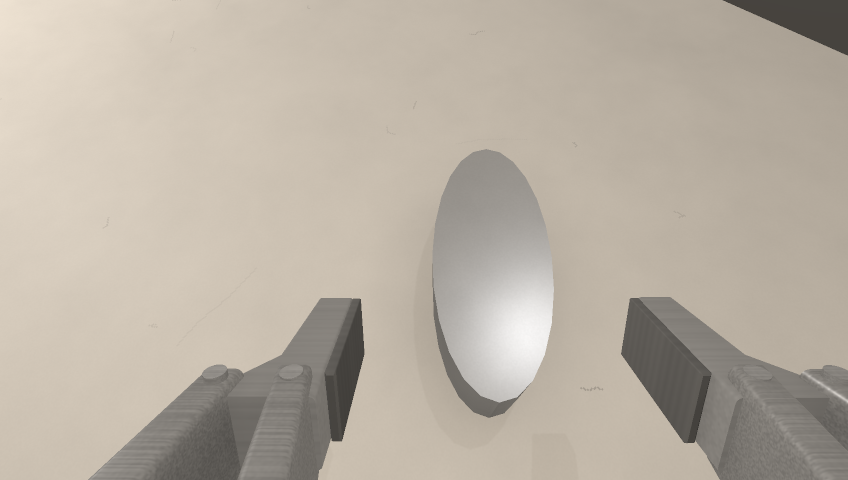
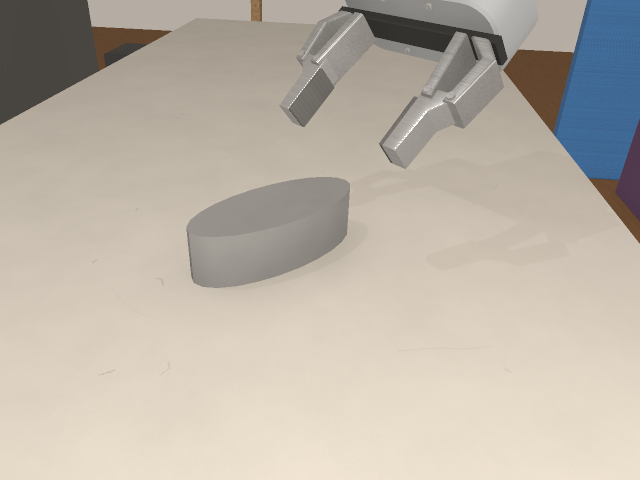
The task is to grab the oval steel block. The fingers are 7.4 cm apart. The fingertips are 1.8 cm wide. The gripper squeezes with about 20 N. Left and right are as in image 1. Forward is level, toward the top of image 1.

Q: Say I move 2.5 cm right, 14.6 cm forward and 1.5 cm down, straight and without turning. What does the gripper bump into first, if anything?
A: Nothing

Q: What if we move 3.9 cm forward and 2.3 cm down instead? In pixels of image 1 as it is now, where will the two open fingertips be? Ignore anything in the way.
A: [379, 248] and [576, 247]

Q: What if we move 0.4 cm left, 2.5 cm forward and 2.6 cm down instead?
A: [366, 286] and [570, 285]

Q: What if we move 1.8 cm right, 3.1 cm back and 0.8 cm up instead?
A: [423, 444] and [746, 445]
